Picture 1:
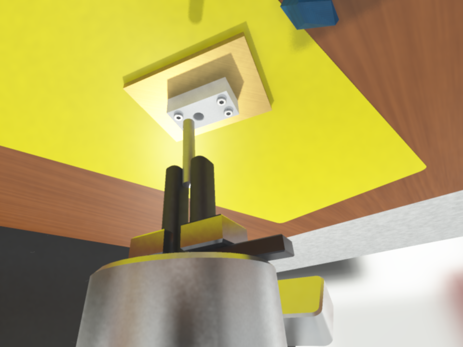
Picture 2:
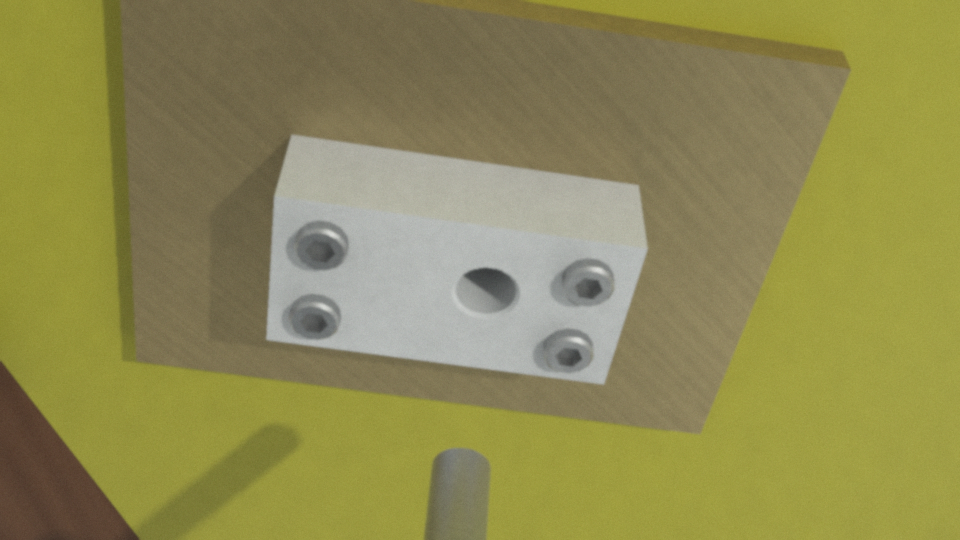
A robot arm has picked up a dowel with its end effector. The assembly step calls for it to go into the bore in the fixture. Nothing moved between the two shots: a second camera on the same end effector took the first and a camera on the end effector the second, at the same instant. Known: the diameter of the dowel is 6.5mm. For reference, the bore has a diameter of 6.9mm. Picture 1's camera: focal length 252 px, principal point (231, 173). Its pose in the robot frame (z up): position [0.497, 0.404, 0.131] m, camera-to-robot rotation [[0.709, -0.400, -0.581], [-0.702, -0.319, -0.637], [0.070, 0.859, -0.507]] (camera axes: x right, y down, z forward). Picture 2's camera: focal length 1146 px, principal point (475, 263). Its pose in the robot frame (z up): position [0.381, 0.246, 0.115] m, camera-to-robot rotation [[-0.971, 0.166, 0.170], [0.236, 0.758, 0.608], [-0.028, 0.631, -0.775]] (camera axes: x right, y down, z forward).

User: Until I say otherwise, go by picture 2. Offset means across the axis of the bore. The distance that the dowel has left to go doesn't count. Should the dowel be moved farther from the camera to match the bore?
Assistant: No
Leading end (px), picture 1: (188, 122)
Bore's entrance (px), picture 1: (198, 116)
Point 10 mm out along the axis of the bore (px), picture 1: (198, 128)
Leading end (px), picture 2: (461, 467)
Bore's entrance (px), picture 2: (485, 293)
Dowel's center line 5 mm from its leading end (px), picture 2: (458, 503)
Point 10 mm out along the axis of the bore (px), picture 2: (483, 354)
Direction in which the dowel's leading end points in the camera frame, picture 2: [0.06, -0.63, 0.77]
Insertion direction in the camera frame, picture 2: [0.03, -0.63, 0.78]
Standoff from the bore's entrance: 15.1 mm
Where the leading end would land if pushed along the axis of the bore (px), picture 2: (466, 370)
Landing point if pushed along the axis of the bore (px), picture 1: (189, 103)
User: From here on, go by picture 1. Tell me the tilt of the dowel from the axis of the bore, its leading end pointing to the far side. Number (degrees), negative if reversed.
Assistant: 1
